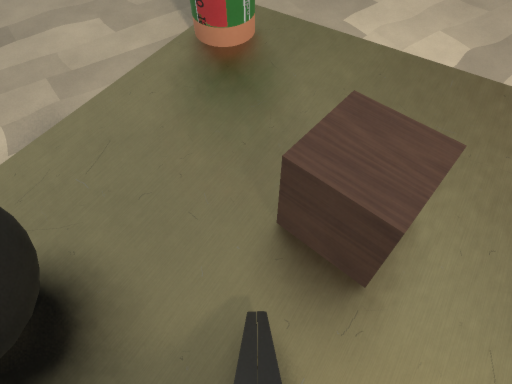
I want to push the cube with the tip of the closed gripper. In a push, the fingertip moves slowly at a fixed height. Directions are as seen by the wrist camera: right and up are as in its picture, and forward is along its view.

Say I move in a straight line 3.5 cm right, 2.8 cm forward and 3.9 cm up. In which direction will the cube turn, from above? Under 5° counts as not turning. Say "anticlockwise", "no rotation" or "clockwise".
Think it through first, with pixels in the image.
The push goes from [256, 318] to [332, 210].
In the image, it goes mostly up.
The center of mass is at [359, 189]. Projected to the push's height, it's at [353, 203].
The push's line passes left of the center of mass.
Pushing up, left of the center of mass, turns it clockwise.
Answer: clockwise

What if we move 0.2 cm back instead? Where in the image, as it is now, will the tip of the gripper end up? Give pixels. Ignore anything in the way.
[256, 320]
